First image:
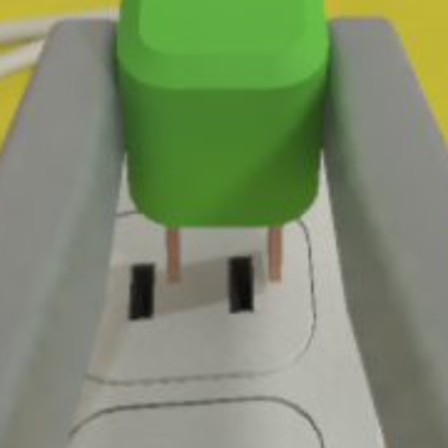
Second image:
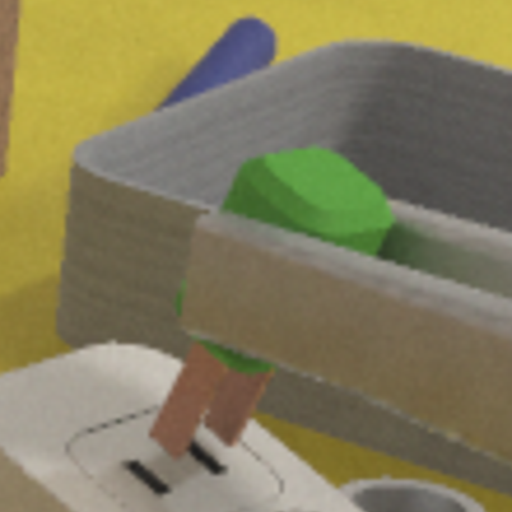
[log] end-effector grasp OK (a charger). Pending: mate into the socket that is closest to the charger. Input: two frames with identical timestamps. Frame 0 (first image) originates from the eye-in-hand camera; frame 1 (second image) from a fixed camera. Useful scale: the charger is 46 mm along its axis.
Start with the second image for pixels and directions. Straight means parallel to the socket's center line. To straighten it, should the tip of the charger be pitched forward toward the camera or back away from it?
The tip should be pitched back away from the camera.

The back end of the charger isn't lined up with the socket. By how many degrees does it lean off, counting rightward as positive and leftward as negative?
+5°

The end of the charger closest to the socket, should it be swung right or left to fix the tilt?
It should be swung right.

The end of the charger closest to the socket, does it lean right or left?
It leans left.

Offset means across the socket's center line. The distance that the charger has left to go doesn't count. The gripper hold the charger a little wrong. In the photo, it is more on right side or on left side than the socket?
Right side

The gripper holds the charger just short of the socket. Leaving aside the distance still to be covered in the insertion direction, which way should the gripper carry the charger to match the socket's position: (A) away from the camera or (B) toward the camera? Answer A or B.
B
